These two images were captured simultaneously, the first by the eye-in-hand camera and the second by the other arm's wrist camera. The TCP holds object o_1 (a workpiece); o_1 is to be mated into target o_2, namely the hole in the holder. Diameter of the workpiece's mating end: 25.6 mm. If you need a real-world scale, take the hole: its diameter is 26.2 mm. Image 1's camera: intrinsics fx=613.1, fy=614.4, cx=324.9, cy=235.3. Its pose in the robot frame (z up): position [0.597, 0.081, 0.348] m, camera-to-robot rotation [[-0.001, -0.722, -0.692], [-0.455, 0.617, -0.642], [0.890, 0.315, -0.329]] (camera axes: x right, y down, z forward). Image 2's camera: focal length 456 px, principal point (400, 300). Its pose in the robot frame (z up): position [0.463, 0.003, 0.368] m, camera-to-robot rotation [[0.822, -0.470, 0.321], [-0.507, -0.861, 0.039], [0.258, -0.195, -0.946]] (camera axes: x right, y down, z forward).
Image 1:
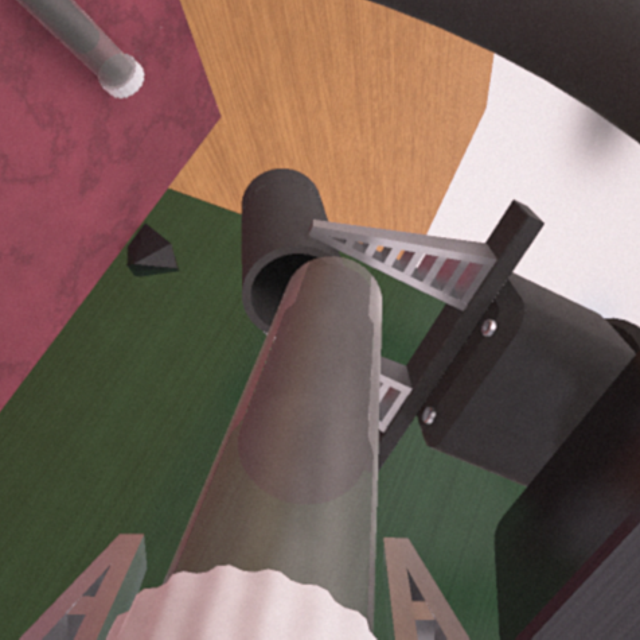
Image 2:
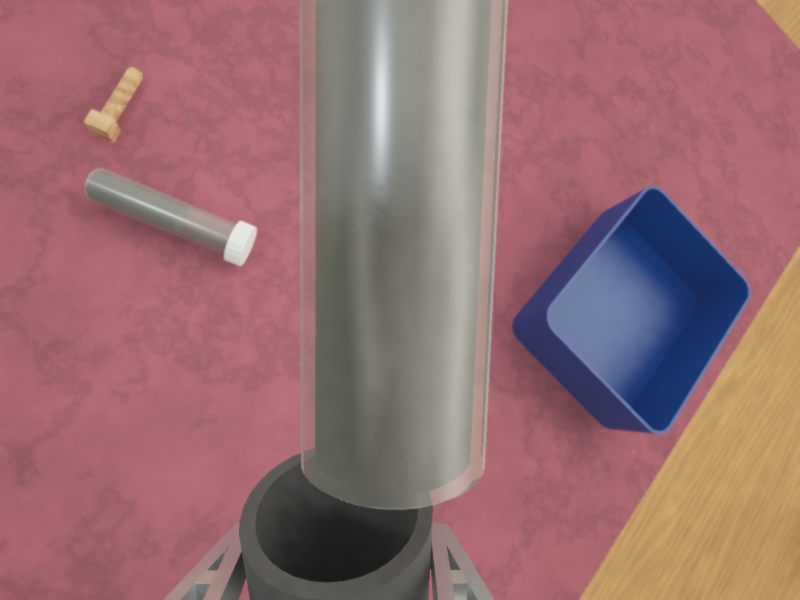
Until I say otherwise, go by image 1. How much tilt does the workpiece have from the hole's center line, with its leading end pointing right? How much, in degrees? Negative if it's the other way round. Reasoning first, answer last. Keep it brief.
Leading end at (333, 300)
50 mm back along its center line: (311, 405)
If it were straight, that would be at (369, 434)
The difference has a component of 51.4 px left
At about 5.27 px/mm, that's 51.4 / 5.27 = 9.8 mm
Its tail end leans asin(9.8 / 50) = 11° that way, so its leading end points right
Final answer: 11

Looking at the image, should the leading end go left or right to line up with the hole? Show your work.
Leading end at (333, 300), hole at (296, 294)
Gap along the axis ≈ 14.0 mm
Pushed straight in, it lands at (326, 275)
Its miss has a component of 33.9 px right
Scale that way ≈ 3.49 px/mm
Offset = 33.9 / 3.49 = 9.7 mm
Final answer: left

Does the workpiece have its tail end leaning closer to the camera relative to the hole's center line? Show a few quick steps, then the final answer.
Leading end at (333, 300)
50 mm back along its center line: (311, 405)
If it were straight, that would be at (369, 434)
The difference has a component of 34.5 px closer to the camera
At about 4.06 px/mm, that's 34.5 / 4.06 = 8.5 mm
Its tail end leans asin(8.5 / 50) = 10° that way, so its leading end points farther from the camera
Final answer: yes

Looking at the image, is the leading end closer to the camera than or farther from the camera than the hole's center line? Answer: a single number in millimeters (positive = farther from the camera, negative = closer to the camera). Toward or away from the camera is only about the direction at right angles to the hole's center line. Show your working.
Image 1: leading end at (333, 300), hole at (296, 294)
Image 2: leading end at (392, 462), hole at (338, 506)
Let g be the gap along the axis, d the offset away from image 1's camera, and s the offset to the right in image 1
s ≈ 9.7 mm
In image 1 it looks 3.4 mm out along the axis: 0.51 g + 0.86 d - 0.05 s = 3.4
In image 2 it looks 4.8 mm out along the axis: 0.69 g - 0.34 d - 0.64 s = 4.8
Solving: g = 14.1 mm, d = -3.8 mm
Final answer: -3.8

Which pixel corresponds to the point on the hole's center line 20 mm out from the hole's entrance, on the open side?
(302, 333)

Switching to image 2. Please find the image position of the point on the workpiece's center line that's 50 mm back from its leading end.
(401, 93)

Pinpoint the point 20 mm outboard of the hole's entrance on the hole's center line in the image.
(332, 404)

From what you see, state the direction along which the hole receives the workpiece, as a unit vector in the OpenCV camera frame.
[-0.01, 0.93, 0.38]

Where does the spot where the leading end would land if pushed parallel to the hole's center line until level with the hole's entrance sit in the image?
(392, 535)

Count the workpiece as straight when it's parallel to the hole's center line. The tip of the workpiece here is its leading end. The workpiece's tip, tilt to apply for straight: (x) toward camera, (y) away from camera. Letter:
y
